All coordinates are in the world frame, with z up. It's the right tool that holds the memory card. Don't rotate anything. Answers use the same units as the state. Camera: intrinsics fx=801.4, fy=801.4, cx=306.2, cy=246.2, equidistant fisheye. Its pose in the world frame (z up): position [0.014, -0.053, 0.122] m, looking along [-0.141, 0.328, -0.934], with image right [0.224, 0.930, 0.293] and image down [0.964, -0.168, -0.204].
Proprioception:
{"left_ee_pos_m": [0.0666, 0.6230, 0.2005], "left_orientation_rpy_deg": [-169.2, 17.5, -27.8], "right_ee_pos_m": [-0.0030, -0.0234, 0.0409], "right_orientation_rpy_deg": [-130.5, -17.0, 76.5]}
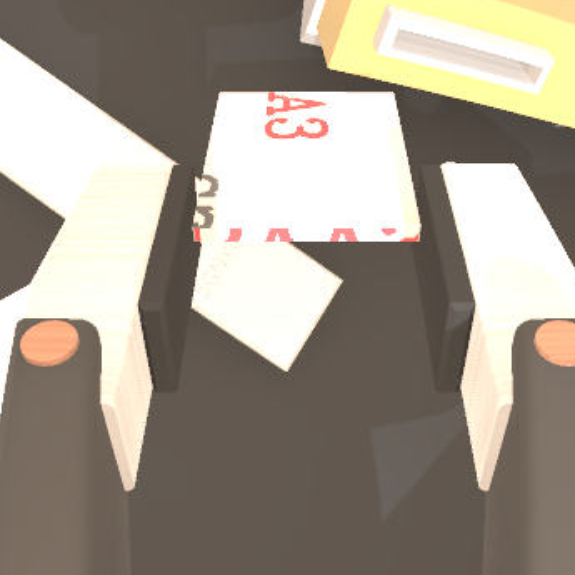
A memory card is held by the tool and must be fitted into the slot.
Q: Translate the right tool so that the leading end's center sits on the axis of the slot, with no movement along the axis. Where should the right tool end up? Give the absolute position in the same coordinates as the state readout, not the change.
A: [0.0008, 0.0020, 0.0469]
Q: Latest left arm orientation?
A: [-169.2, 17.5, -27.8]
